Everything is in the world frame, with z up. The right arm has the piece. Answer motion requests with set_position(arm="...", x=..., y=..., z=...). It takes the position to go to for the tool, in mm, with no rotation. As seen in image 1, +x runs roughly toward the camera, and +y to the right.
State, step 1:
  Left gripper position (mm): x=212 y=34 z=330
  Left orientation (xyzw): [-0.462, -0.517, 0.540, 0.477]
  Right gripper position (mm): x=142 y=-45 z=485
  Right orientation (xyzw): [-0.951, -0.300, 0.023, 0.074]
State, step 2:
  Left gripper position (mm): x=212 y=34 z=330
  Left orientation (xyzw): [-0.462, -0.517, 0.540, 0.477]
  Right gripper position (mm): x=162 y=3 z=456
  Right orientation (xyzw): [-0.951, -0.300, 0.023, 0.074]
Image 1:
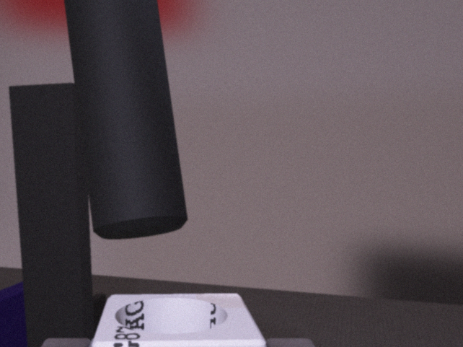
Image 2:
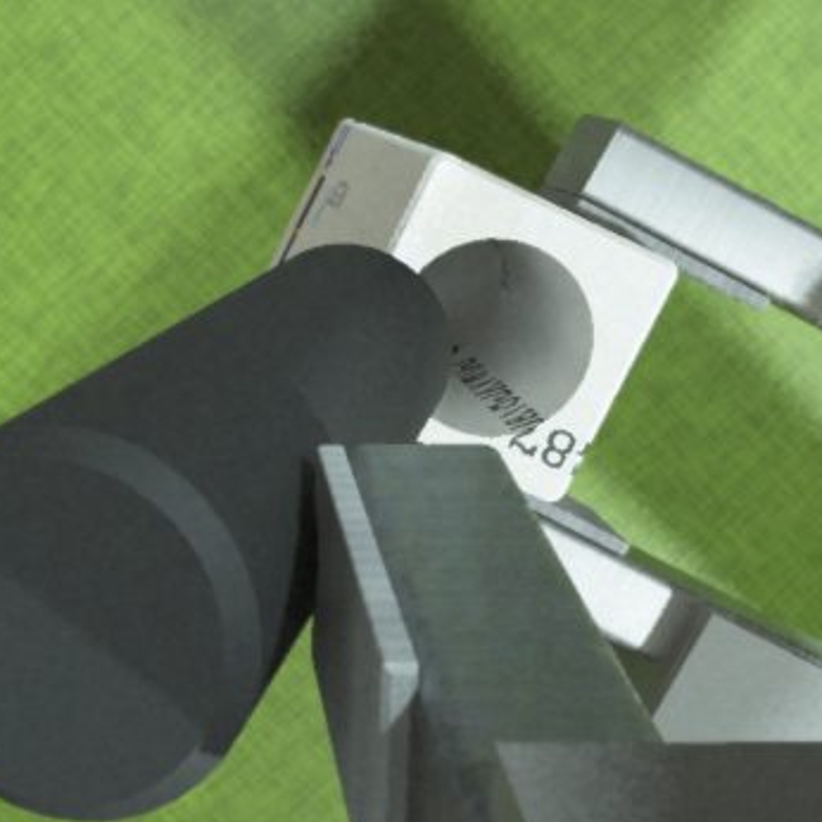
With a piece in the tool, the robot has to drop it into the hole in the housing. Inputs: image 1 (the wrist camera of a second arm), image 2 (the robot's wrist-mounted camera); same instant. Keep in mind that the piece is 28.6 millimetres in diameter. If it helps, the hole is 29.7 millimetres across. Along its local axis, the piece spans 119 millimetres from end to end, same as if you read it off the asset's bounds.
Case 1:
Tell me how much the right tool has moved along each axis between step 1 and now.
x=20 y=48 z=-29
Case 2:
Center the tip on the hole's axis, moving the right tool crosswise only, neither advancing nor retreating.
set_position(arm="right", x=183, y=15, z=456)
